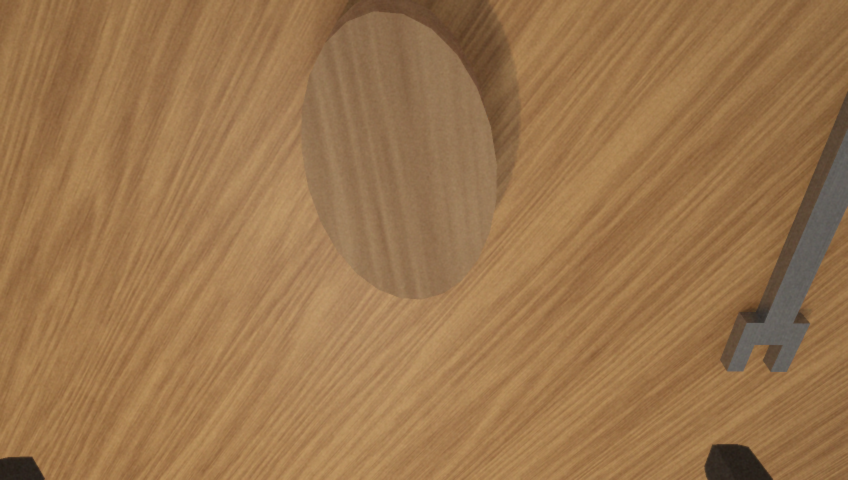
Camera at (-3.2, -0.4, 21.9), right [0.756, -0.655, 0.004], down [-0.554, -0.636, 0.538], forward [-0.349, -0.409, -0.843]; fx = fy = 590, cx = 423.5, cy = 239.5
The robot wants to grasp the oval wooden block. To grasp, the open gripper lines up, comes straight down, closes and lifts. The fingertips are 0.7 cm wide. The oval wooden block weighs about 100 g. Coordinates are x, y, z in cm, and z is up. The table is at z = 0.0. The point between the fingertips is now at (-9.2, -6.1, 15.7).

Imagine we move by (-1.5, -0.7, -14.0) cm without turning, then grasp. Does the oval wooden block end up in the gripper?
Yes.
